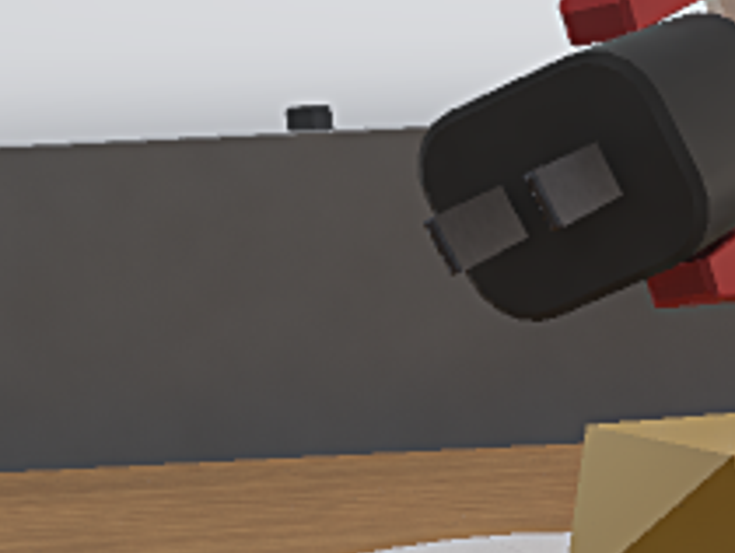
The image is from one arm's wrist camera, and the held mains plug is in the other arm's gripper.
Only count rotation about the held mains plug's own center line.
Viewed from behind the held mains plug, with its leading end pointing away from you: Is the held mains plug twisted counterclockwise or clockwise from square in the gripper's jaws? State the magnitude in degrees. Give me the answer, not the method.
clockwise, 12°
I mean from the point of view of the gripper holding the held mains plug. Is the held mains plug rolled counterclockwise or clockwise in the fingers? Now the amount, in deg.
clockwise, 12°
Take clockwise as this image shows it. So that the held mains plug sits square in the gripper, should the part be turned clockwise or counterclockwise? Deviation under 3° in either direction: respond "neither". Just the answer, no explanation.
clockwise
